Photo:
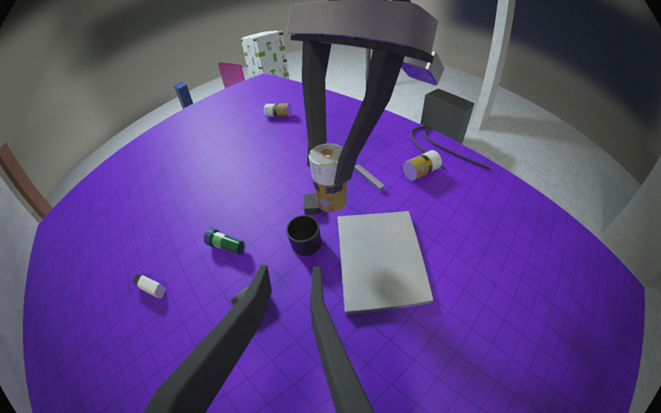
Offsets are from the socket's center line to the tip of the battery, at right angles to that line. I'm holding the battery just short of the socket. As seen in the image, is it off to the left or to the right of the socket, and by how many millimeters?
To the right, 37 mm

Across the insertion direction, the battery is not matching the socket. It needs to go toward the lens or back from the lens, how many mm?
Toward the lens, 3 mm.

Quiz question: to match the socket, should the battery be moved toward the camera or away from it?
Toward it

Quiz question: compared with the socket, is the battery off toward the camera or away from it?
Away from it
